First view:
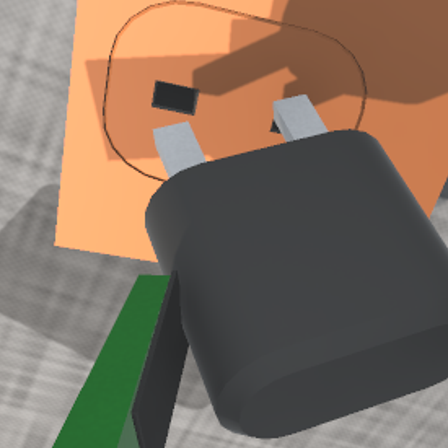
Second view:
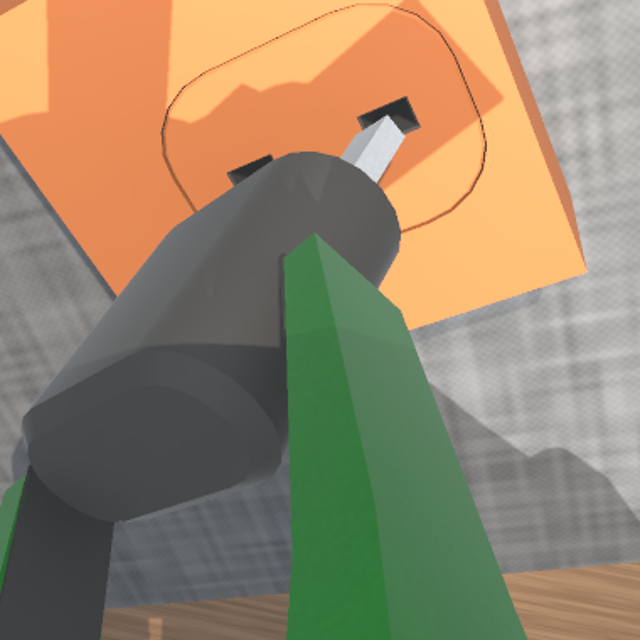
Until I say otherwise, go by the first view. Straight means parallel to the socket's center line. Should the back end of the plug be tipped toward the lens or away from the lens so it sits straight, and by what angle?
Toward the lens, 7°
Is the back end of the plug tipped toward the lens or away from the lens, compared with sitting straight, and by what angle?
Away from the lens, 7°
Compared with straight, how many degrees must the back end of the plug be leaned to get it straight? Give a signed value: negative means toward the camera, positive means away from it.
-7°
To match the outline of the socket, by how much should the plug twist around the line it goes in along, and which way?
Clockwise, 17°.
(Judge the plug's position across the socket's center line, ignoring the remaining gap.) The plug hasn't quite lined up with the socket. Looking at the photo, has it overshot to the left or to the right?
It has overshot to the left.
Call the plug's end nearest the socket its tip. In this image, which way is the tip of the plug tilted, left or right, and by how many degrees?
Left, 18 degrees
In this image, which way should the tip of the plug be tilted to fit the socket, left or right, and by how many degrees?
Right, 18 degrees
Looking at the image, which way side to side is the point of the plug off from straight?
Left
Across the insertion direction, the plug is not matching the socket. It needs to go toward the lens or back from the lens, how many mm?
Back from the lens, 1.1 mm.
